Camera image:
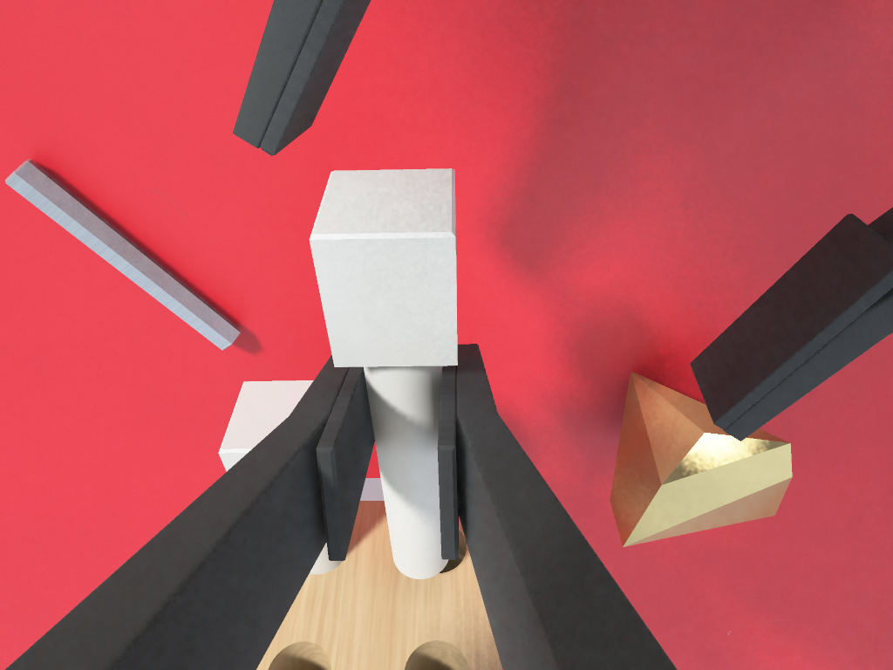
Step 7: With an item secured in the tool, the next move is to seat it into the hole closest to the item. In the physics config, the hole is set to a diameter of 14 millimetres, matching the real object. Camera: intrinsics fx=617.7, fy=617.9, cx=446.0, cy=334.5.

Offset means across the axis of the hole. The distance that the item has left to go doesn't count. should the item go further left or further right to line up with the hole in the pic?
further right

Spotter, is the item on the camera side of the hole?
Yes
